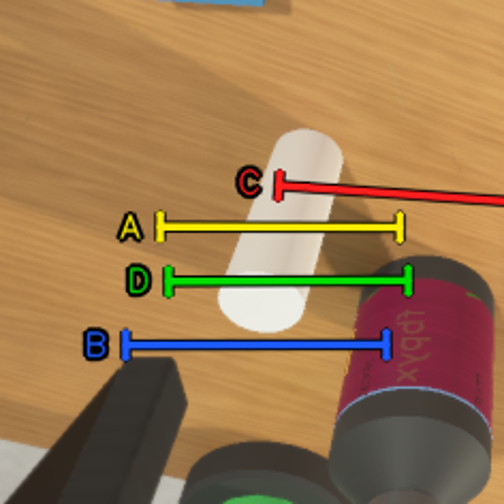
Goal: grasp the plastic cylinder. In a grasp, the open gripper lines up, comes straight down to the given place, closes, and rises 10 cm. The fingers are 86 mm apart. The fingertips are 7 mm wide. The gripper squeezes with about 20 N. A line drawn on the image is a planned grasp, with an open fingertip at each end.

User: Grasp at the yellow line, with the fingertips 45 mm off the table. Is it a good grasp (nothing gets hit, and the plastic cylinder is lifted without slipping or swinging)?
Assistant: Yes
